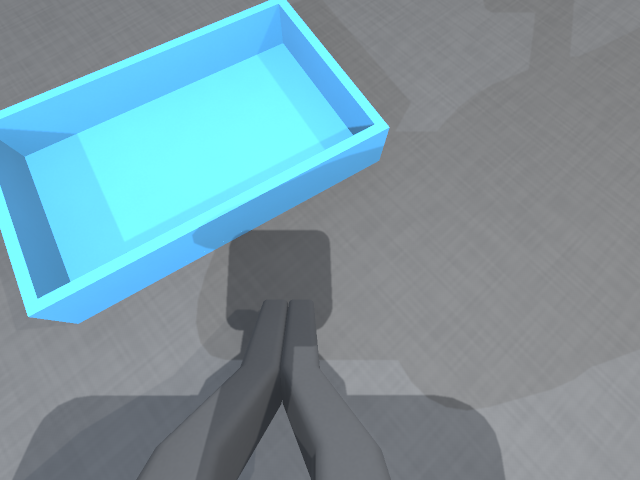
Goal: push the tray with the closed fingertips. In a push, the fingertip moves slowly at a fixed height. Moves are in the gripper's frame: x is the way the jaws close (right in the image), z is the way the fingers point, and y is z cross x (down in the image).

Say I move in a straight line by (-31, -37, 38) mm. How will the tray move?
It slides along with almost no turn.

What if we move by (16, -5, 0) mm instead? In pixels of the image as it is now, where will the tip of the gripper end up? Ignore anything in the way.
(335, 306)

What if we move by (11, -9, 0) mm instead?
(321, 299)
